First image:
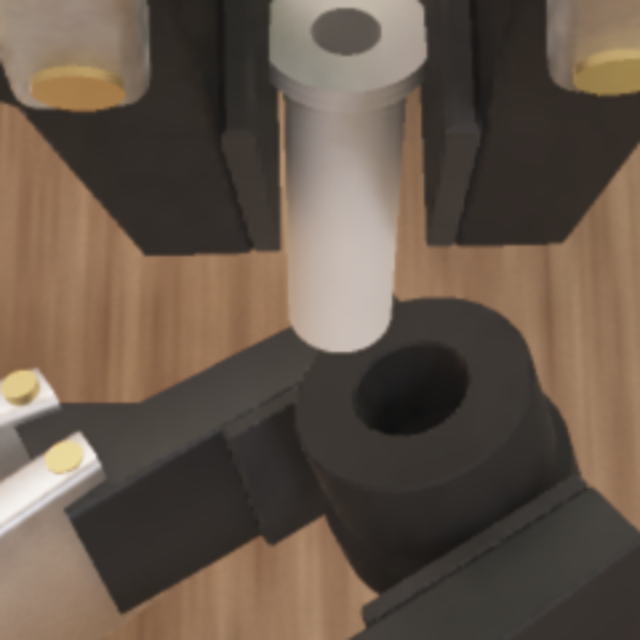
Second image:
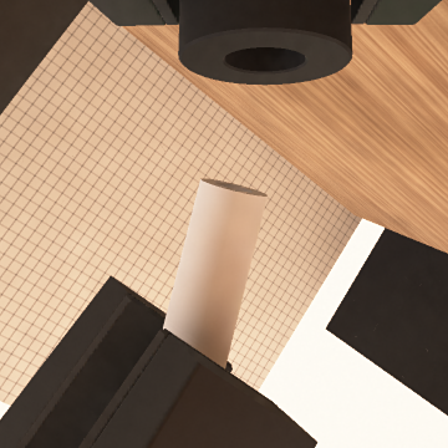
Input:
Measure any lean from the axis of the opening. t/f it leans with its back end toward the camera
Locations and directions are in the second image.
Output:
false

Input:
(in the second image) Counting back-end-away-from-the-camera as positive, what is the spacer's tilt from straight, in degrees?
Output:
13 degrees

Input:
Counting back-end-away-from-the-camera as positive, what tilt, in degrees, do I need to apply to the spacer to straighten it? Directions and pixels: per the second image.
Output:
-13 degrees

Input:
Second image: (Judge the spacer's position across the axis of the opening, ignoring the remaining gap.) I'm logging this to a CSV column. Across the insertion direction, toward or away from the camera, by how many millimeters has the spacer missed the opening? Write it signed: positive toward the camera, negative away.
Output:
5

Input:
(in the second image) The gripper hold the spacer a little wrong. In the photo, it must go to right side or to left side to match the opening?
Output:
Right side

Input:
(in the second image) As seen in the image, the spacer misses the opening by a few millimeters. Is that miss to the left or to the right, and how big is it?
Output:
To the left, 4 mm

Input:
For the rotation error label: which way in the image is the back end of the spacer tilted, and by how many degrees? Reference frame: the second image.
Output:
Left, 14°

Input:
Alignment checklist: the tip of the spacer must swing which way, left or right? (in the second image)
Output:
left

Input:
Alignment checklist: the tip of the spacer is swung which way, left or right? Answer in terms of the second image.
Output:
right
